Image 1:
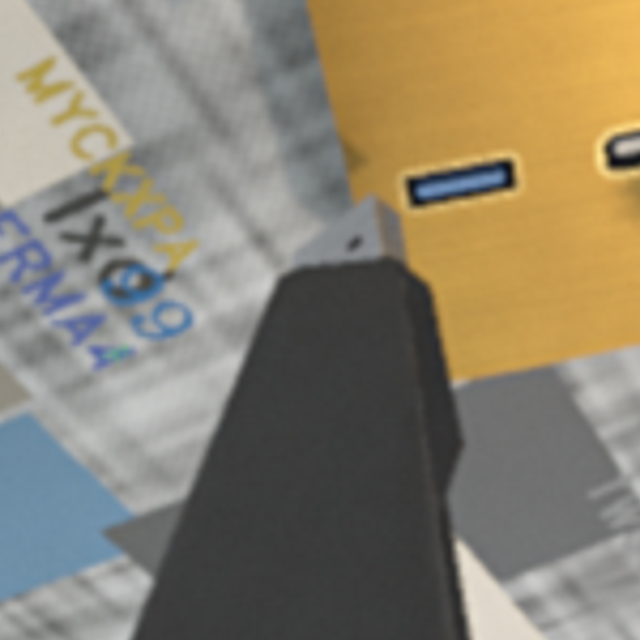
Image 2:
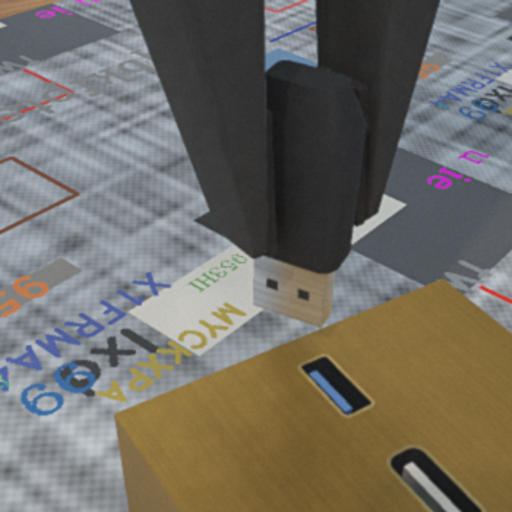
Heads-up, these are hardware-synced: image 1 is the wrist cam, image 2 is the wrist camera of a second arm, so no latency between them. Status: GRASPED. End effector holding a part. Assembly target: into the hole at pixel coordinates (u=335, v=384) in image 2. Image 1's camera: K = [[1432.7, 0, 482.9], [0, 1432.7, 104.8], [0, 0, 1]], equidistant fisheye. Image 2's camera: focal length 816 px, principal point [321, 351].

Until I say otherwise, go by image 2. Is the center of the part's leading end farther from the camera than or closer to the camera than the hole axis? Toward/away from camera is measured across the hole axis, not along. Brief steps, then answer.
Image 2: tip at [291, 309], hole at [335, 384]
Image 1: tip at [345, 234], hole at [461, 183]
Let g be the gap along the axis, d the offset away from image 2's camera, and s the offset to the right in image 2
s ≈ -7.8 mm
In image 2 it looks 11.2 mm out along the axis: 0.71 g + 0.7 d + 0.03 s = 11.2
In image 1 it looks 2.8 mm out along the axis: 0.63 g - 0.49 d - 0.6 s = 2.8
Solving: g = 5.4 mm, d = 10.8 mm
Answer: farther
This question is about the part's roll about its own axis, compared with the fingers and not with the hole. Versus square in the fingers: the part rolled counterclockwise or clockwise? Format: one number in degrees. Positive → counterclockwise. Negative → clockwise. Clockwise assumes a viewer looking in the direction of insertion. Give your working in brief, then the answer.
Across its tip, its midline runs from [258, 297] to [326, 321]
Square in the fingers, that would run from [271, 288] to [313, 331]
So it's rolled about 31° counterclockwise
Answer: 31
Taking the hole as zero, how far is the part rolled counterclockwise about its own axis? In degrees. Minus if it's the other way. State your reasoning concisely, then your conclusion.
Across its tip, its midline runs from [258, 297] to [326, 321]
Matched to the hole, that would run from [271, 288] to [313, 331]
So it's rolled about 31° counterclockwise
Answer: 31
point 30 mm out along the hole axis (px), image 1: [502, 377]
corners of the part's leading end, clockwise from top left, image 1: [290, 253], [373, 190], [401, 214], [318, 275]
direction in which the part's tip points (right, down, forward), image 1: [-0.16, -0.57, 0.81]
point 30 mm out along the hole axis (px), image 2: [353, 221]
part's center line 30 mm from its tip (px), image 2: [303, 140]
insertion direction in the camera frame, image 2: [-0.07, 0.74, 0.67]
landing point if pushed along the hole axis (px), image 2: [290, 335]
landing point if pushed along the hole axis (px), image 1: [342, 202]
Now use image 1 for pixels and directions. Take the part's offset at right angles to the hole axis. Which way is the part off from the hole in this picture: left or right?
left
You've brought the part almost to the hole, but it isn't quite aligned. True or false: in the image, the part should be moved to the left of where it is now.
False
